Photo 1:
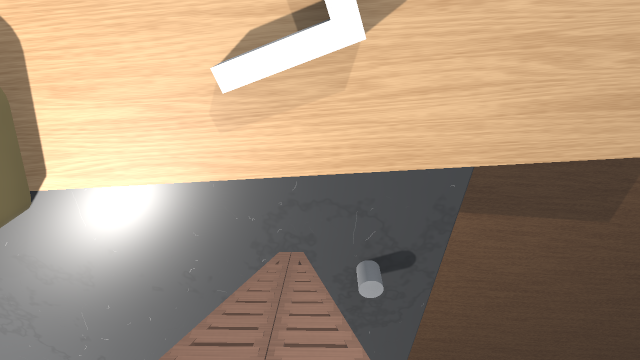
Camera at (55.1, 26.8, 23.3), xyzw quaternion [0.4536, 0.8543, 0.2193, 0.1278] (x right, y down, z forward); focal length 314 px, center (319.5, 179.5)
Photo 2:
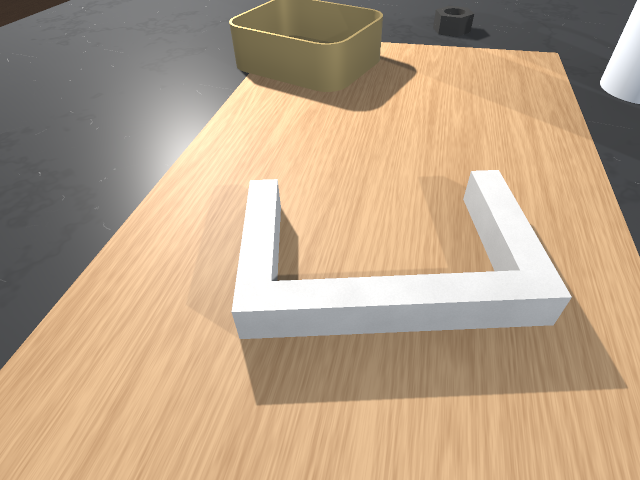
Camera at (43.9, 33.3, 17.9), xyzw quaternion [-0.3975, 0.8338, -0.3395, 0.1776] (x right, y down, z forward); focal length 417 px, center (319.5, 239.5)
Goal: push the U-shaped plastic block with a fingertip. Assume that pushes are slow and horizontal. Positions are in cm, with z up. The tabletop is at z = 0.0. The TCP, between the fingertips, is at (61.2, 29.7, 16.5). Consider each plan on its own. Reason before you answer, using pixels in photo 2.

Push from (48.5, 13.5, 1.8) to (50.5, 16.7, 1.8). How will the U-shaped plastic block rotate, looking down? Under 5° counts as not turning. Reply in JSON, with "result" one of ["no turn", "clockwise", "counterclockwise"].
Center of mass: (388, 265)
Path: (563, 238) to (495, 245)
The line of the push goes through the center of mass.
That leaves almost no lever to turn it.
Answer: {"result": "no turn"}

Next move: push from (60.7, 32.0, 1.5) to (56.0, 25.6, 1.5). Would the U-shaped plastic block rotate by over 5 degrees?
Center of mass: (388, 265)
Path: (145, 276) to (298, 269)
Looking along the push, its line passes 0.4 cm right of the center of mass.
That leaves almost no lever to turn it.
Answer: No

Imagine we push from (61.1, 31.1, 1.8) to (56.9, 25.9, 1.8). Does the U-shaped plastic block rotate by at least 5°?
Center of mass: (388, 265)
Path: (157, 261) to (284, 259)
The line of the push goes through the center of mass.
That leaves almost no lever to turn it.
Answer: No.
